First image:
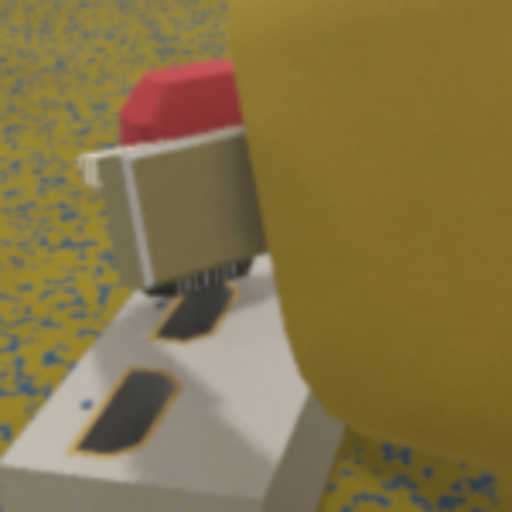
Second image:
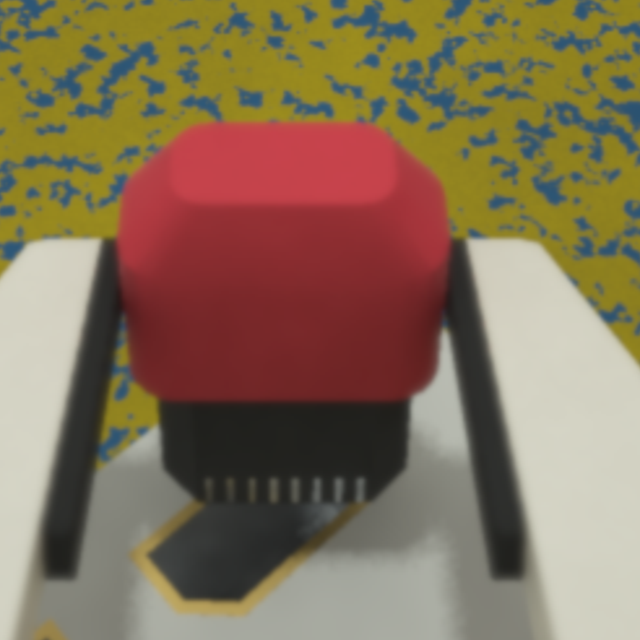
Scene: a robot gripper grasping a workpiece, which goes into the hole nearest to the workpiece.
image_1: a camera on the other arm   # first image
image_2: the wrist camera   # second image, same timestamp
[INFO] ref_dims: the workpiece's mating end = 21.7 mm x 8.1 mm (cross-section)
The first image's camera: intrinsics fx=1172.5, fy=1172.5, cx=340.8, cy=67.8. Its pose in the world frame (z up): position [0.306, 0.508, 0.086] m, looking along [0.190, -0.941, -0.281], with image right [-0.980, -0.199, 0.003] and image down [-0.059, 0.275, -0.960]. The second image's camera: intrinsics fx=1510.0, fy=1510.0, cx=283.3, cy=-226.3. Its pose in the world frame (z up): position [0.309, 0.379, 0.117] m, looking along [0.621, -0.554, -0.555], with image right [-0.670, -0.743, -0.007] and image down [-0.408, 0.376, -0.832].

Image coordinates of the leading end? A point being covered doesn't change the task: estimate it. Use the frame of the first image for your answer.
(199, 278)
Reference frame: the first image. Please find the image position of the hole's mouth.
(199, 309)
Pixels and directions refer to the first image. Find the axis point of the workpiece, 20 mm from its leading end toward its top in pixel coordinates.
(196, 173)
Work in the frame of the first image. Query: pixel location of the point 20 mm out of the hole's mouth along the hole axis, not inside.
(195, 205)
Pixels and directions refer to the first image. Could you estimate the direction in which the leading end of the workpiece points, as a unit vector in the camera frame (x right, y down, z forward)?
[0.00, 0.96, 0.28]
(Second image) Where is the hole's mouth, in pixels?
(273, 508)
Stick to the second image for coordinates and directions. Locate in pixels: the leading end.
(284, 461)
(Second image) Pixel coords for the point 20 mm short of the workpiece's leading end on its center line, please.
(284, 318)
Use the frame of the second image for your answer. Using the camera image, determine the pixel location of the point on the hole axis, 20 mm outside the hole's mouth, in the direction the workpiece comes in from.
(270, 373)
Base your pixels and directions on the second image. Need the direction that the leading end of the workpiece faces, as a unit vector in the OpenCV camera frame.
[0.00, 0.83, 0.55]
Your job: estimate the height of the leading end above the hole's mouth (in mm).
5.1
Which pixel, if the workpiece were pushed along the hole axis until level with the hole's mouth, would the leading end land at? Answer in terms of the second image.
(285, 493)
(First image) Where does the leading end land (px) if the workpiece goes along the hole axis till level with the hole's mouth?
(200, 304)
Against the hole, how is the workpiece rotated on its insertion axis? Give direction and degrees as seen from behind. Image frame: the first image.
Clockwise 42°
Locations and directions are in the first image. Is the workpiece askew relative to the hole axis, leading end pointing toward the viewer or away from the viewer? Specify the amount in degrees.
0°
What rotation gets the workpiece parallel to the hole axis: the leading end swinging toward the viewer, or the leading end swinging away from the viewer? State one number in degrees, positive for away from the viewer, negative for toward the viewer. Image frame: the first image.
0
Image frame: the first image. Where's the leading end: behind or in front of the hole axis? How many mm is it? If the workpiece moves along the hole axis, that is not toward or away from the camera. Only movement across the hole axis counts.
1.8 mm behind
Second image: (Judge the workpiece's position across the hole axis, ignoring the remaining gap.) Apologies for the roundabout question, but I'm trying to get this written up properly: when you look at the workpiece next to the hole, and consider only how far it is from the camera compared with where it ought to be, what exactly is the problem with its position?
It's too far from the camera
